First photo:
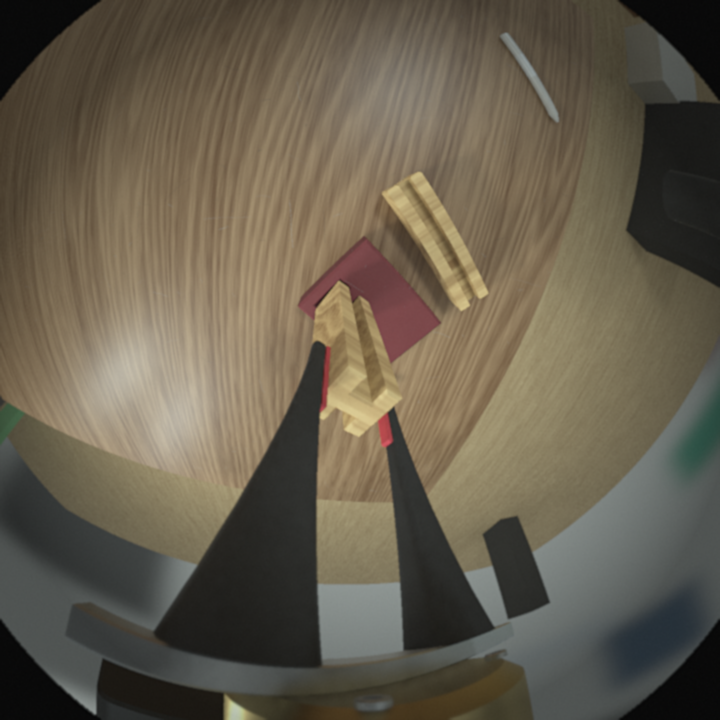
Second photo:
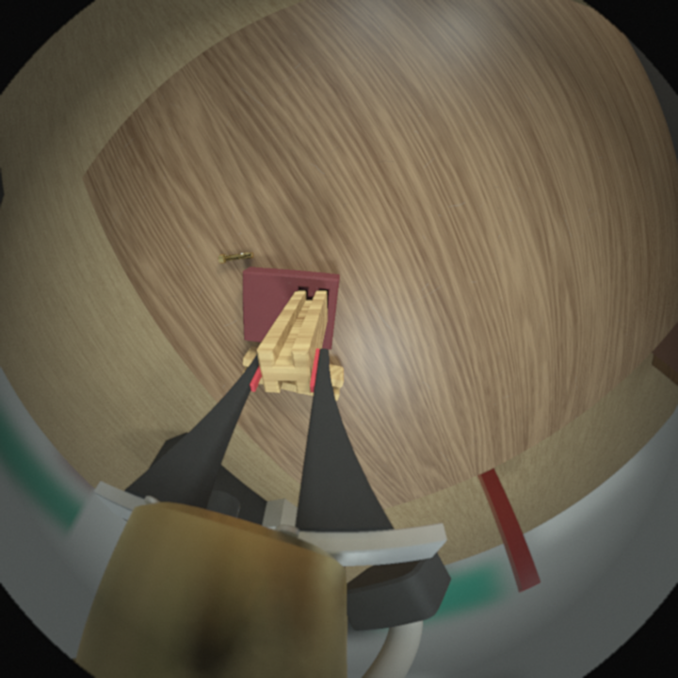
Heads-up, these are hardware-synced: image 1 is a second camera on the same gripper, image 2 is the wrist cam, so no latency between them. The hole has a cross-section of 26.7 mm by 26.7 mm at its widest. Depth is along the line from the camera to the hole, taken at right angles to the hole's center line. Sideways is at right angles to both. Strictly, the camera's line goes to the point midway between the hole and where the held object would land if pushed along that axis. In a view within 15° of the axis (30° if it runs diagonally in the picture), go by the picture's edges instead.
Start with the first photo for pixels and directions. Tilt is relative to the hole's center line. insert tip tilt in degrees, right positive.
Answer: -2
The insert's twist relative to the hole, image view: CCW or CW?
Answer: CCW
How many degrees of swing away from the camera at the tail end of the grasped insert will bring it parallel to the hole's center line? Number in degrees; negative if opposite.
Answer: 0
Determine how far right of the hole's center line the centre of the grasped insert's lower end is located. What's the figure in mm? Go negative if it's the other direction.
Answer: +1.0
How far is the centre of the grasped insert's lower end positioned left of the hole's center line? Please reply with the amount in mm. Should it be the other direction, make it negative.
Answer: -1.0
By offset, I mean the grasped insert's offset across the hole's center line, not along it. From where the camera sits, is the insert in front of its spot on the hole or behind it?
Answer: in front
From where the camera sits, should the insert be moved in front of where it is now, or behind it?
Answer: behind
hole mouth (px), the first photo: [340, 305]
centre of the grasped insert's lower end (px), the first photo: [342, 305]
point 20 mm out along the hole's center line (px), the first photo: [340, 316]
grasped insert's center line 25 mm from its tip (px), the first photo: [343, 319]
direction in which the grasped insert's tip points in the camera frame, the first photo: [-0.10, -0.54, 0.84]
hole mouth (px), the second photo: [312, 302]
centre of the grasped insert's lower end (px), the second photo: [311, 305]
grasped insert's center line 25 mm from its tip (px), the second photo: [307, 316]
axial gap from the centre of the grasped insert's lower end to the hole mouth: 3.2 mm
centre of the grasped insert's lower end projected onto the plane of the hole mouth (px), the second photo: [312, 304]
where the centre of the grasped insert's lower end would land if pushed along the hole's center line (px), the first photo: [342, 303]
